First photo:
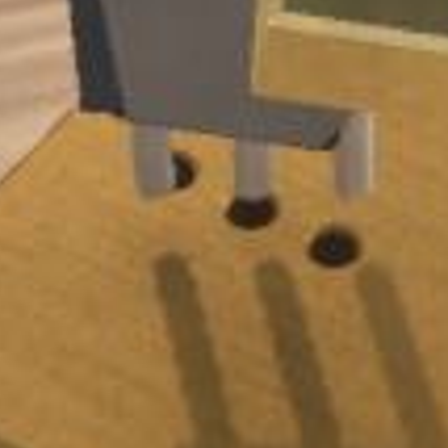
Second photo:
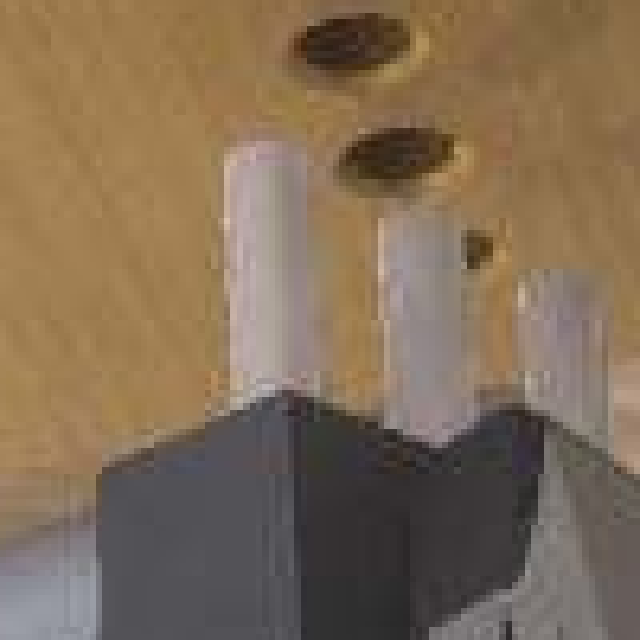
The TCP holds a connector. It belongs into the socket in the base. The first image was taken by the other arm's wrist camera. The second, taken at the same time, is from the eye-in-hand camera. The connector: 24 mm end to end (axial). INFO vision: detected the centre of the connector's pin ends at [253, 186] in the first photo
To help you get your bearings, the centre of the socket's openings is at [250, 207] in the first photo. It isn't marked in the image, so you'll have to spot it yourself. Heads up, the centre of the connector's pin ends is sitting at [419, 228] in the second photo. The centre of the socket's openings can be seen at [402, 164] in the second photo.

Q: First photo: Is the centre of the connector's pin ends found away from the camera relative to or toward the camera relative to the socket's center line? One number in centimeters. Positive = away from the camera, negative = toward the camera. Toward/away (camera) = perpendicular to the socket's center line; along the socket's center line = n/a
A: -0.08

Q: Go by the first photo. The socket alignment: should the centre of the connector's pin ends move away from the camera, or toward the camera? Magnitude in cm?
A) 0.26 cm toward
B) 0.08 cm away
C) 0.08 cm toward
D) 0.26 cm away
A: B

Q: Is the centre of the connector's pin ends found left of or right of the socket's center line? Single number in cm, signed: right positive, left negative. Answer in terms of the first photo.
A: 0.03

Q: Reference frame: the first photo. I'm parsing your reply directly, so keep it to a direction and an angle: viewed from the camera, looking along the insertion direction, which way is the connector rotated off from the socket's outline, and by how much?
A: counterclockwise 30°

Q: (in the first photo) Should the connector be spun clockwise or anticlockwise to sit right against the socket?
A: clockwise

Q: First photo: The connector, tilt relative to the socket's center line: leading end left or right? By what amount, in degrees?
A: 1° right

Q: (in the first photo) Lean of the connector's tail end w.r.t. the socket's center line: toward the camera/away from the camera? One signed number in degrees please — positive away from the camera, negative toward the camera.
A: 4
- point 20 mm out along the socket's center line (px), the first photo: [244, 21]
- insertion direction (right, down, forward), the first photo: [0.05, 0.57, 0.82]
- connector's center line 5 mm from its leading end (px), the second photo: [427, 353]
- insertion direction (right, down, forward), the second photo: [-0.06, -0.91, 0.42]
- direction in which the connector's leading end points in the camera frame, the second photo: [-0.04, -0.93, 0.36]
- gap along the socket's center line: 0.32 cm
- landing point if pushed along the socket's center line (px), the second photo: [411, 152]
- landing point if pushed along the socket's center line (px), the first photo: [254, 214]

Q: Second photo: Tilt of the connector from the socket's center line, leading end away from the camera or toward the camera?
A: toward

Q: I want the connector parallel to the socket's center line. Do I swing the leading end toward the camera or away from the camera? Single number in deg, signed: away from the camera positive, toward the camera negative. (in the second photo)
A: 3
